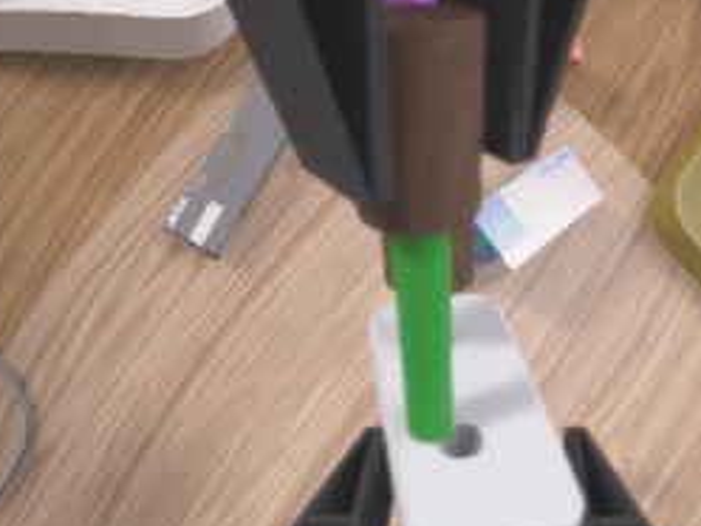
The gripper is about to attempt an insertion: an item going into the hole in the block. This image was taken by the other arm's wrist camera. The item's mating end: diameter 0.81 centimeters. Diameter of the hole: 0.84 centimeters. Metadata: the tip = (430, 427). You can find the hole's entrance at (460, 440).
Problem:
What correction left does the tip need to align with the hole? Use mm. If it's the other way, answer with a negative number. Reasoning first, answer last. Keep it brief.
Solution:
Tip at (430, 427), hole at (460, 440)
Gap along the axis ≈ 0.2 mm
Pushed straight in, it lands at (430, 428)
Its miss has a component of 29.2 px left
Scale that way ≈ 5.94 px/mm
Offset = 29.2 / 5.94 = 4.9 mm
=> -4.9
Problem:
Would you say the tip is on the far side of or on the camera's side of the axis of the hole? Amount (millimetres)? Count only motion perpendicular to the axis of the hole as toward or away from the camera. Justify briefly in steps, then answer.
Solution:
Tip at (430, 427), hole at (460, 440)
Gap along the axis ≈ 0.2 mm
Pushed straight in, it lands at (430, 428)
Its miss has a component of 13.9 px away from the camera
Scale that way ≈ 4.2 px/mm
Offset = 13.9 / 4.2 = 3.3 mm
=> far side, 3.3 mm
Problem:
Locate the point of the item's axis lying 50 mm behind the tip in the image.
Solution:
(416, 143)
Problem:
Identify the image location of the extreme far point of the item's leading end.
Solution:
(430, 411)
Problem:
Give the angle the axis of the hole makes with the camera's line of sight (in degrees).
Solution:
45 degrees
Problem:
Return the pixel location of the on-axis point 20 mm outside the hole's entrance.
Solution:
(458, 344)
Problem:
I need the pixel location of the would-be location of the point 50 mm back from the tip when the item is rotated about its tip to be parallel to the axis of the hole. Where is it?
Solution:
(416, 143)
